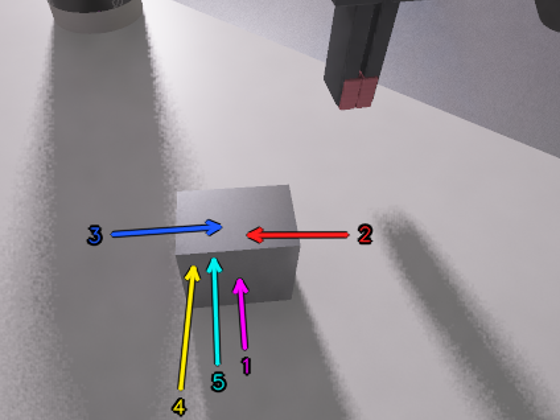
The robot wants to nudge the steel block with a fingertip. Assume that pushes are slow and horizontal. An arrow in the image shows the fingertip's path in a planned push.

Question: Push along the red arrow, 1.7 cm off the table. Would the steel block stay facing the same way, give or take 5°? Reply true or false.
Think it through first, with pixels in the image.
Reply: The push goes from (346, 234) to (249, 235).
In the image, it goes mostly left.
The center of mass is at (237, 248).
The push's line passes above the center of mass.
Pushing left, above the center of mass, turns it counterclockwise.
Answer: false
